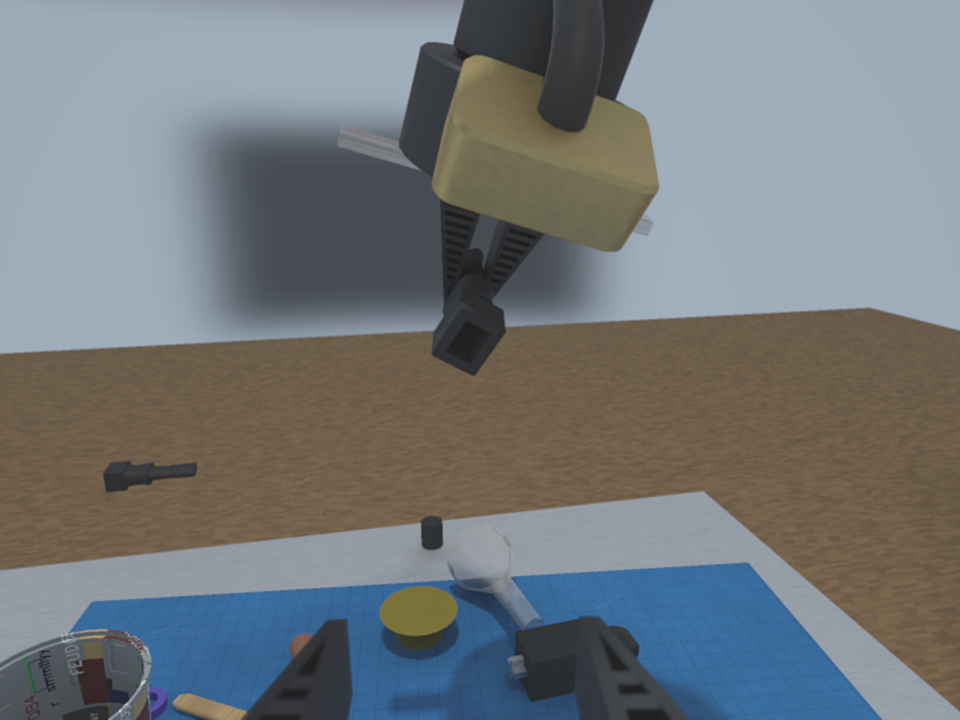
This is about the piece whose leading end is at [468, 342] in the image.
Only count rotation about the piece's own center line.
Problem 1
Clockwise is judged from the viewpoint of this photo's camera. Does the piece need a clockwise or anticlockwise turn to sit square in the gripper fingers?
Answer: Anticlockwise
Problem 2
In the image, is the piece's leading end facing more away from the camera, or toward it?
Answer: Toward
